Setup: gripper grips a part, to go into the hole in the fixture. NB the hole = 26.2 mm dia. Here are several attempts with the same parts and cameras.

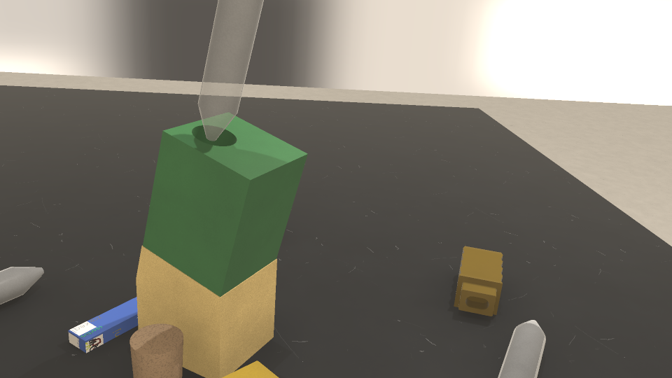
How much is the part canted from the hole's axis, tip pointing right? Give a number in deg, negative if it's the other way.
0.0
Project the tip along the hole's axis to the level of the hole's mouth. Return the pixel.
(211, 139)

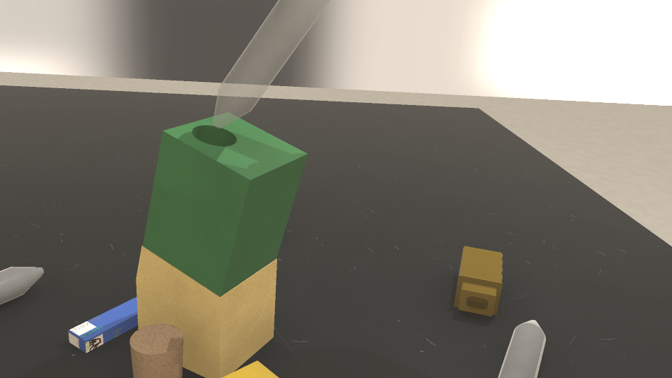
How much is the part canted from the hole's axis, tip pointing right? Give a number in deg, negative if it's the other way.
-20.4
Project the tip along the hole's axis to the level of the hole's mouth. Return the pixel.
(215, 133)

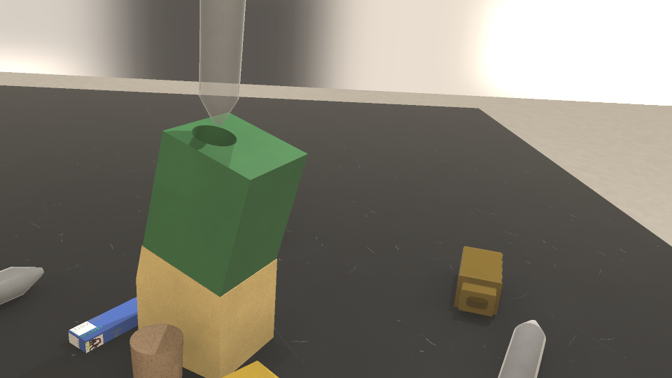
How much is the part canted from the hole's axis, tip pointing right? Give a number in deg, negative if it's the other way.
+7.5
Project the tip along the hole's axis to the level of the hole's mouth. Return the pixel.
(216, 132)

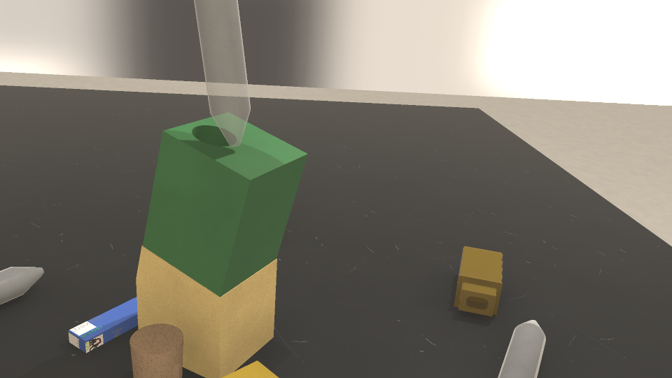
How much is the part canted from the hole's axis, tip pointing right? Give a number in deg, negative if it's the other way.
+19.6
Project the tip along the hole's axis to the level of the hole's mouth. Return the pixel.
(233, 150)

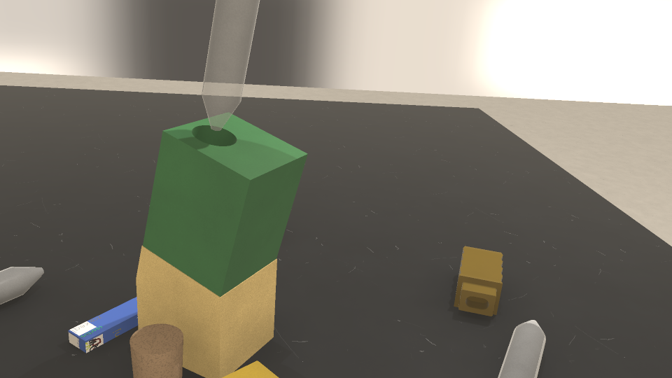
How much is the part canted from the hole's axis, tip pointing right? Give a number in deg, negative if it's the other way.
+2.3
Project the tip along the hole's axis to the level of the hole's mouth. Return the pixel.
(214, 134)

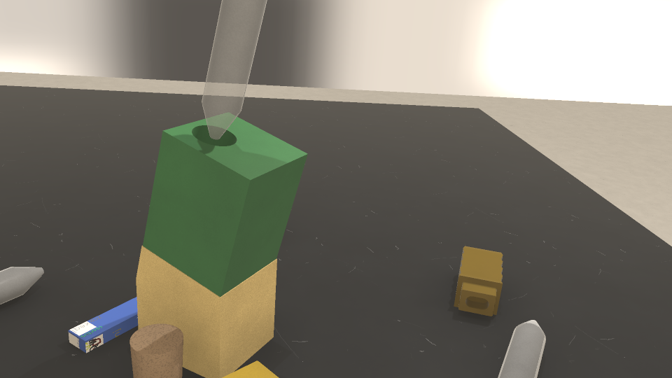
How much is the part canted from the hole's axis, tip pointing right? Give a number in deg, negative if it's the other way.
+0.1
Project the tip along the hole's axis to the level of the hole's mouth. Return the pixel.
(214, 139)

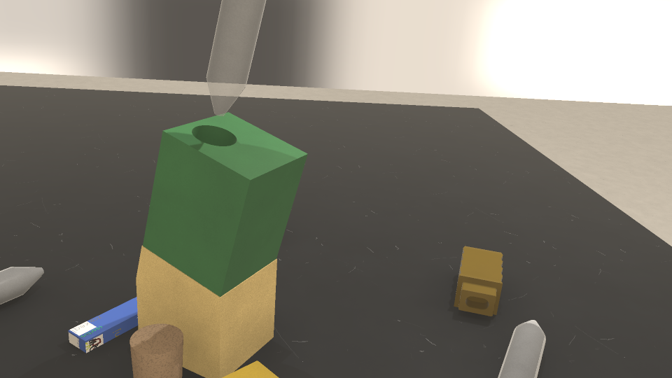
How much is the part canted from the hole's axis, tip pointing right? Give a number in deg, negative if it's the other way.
0.0
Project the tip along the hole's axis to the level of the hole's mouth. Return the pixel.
(214, 135)
